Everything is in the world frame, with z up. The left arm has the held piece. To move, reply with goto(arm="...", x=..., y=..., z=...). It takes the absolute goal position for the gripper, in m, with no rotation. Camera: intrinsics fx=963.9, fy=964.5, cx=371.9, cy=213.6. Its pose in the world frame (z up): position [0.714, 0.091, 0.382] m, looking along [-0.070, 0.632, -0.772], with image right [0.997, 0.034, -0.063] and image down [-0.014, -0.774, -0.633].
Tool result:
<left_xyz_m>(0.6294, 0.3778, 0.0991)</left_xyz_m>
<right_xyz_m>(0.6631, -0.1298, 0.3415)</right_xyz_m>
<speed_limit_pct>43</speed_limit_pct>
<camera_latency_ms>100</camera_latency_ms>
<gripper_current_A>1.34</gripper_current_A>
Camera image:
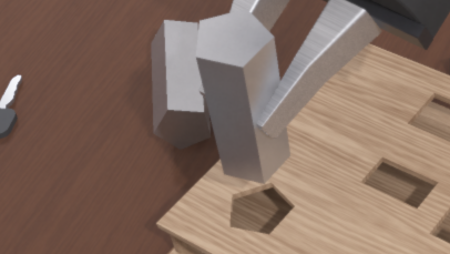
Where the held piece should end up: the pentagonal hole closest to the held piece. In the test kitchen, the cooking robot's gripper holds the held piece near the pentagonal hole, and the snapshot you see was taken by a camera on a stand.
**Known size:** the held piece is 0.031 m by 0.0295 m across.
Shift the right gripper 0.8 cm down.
goto(arm="right", x=0.6631, y=-0.1298, z=0.3335)
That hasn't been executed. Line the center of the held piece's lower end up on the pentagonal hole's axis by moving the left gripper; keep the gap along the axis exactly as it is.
goto(arm="left", x=0.6264, y=0.3764, z=0.0991)
